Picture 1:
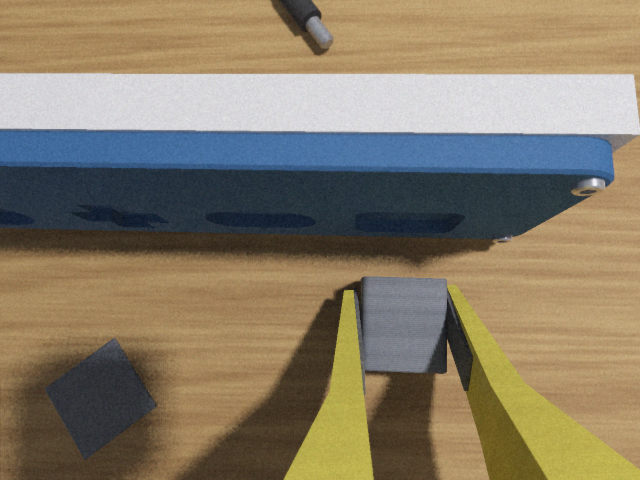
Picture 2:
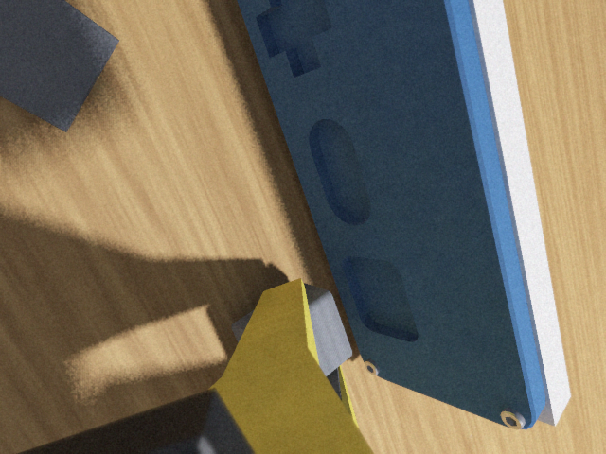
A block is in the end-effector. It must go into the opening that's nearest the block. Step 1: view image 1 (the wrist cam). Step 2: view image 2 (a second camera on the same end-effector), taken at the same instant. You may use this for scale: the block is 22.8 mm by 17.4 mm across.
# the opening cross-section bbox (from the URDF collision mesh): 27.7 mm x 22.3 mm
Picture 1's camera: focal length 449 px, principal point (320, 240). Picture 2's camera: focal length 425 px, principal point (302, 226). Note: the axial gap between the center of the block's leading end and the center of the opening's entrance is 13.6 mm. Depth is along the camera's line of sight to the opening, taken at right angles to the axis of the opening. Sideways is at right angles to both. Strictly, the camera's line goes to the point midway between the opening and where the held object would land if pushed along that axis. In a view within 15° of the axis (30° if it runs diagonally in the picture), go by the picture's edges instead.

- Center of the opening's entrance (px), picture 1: (406, 223)
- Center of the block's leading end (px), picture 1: (401, 278)
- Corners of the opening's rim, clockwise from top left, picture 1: (355, 211), (469, 213), (448, 233), (354, 231)
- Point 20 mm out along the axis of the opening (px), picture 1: (406, 297)
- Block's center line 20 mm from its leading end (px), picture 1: (400, 349)
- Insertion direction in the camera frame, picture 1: [0.03, -0.98, 0.20]
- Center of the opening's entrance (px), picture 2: (378, 298)
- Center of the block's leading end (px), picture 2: (324, 317)
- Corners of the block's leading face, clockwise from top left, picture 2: (297, 280), (331, 291), (353, 355), (319, 339)
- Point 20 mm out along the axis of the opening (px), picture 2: (334, 337)
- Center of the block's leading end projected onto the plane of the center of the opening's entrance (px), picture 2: (353, 293)
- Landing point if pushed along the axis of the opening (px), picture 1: (401, 231)

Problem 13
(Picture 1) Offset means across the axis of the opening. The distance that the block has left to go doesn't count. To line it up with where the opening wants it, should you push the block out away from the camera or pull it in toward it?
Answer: Pull in

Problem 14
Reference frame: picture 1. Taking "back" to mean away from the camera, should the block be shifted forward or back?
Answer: forward

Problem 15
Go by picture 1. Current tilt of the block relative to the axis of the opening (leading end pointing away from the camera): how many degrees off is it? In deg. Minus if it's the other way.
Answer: -5

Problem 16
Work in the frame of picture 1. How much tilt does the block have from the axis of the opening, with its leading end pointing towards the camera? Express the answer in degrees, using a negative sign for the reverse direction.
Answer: 5

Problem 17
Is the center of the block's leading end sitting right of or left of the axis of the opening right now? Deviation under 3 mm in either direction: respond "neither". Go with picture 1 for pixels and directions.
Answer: neither

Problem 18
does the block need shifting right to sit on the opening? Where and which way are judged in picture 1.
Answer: yes

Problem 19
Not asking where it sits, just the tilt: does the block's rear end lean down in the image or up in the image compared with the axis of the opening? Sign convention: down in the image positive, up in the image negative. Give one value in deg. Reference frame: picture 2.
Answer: -3

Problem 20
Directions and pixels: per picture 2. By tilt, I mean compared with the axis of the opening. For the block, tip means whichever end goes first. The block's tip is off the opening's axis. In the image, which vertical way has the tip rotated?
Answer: Down

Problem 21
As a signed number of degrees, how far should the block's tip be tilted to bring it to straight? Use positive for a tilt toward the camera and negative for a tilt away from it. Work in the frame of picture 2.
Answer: -4°
